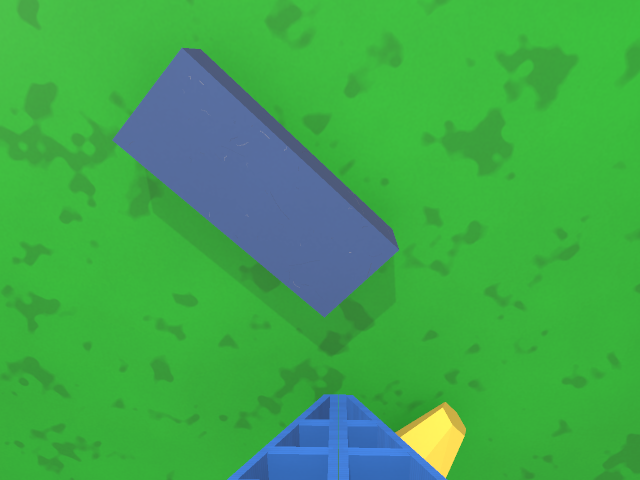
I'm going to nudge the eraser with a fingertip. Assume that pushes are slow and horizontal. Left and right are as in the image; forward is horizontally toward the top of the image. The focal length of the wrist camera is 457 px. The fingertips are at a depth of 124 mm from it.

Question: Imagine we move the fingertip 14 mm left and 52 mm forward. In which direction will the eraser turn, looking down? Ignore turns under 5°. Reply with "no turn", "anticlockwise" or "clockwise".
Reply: anticlockwise

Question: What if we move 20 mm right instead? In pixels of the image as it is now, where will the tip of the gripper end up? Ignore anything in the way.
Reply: [413, 414]

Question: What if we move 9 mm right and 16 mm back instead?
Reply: [369, 457]
